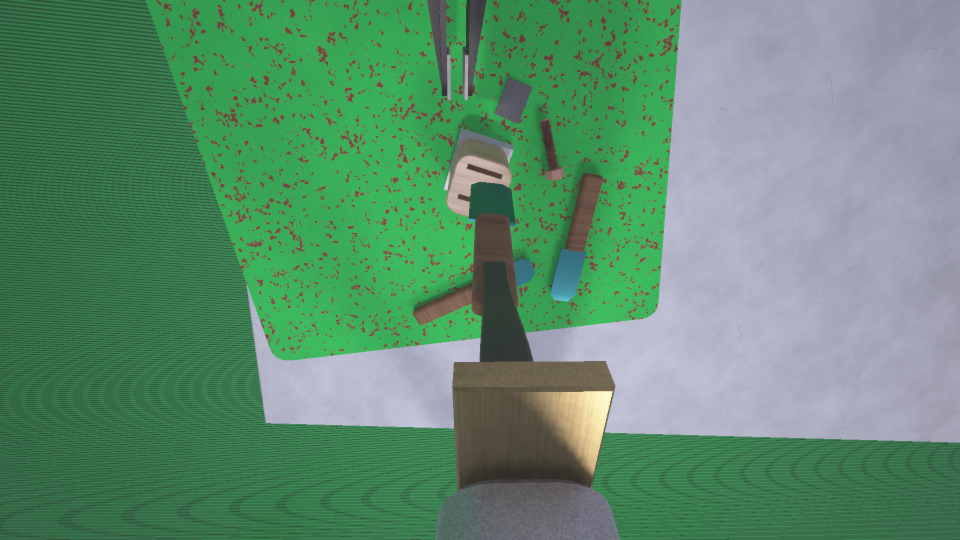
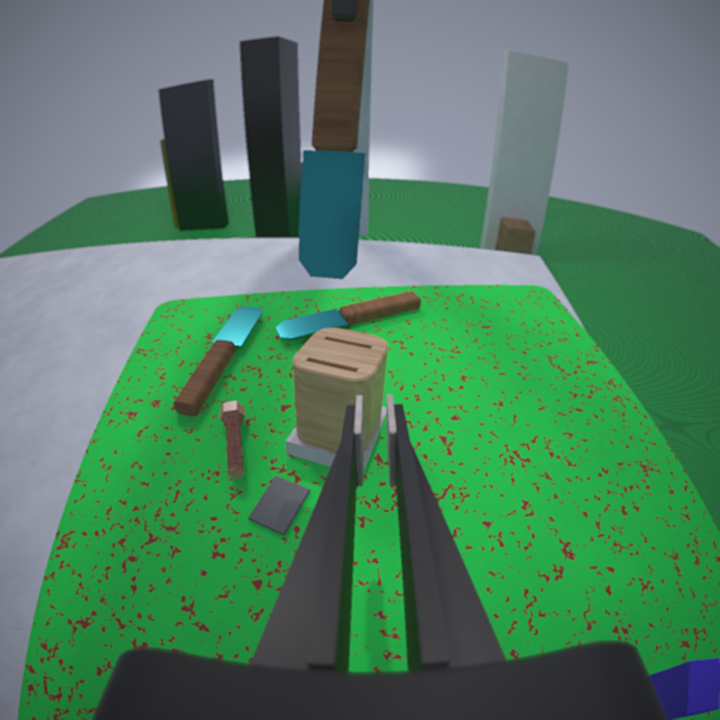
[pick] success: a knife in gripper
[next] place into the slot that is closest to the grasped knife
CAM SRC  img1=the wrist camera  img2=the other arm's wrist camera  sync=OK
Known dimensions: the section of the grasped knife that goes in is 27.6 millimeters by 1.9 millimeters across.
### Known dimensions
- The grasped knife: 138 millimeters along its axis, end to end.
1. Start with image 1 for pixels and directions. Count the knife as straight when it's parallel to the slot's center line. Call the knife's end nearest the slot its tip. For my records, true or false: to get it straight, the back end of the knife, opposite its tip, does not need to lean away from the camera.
True

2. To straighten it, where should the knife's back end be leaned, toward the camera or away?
It should be leaned toward the camera.

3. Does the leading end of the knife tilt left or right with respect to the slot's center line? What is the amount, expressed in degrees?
Right, 2°

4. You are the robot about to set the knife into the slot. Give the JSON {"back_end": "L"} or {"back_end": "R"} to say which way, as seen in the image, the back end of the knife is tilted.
{"back_end": "L"}

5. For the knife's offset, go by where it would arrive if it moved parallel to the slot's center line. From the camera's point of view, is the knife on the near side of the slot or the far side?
The near side.

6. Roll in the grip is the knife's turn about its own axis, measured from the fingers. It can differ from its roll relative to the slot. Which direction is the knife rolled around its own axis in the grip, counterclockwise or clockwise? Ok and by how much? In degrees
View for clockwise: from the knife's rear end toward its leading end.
Clockwise, 6°

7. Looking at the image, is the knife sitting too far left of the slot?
No

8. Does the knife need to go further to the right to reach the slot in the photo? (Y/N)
N

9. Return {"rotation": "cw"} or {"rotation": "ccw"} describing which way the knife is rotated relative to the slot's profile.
{"rotation": "ccw"}

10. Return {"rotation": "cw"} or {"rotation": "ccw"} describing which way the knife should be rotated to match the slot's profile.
{"rotation": "cw"}

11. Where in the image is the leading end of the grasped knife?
(490, 183)

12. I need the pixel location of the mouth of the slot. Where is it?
(484, 171)

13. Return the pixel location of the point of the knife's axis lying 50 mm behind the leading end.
(491, 215)

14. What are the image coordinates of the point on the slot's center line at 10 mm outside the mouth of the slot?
(485, 175)

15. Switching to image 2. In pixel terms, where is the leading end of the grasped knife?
(326, 277)

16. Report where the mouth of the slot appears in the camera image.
(331, 364)

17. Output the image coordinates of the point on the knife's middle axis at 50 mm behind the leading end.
(332, 171)

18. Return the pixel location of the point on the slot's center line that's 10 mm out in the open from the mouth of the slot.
(332, 348)

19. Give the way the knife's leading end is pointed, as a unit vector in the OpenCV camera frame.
[-0.08, 0.88, 0.47]

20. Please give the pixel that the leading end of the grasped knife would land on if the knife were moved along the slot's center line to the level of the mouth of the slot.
(325, 371)

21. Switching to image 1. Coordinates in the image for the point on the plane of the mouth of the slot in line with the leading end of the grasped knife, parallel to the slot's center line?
(488, 162)

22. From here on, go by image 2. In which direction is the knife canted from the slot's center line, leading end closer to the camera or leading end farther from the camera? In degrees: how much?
Closer, 4°

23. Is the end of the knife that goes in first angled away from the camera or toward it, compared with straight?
toward
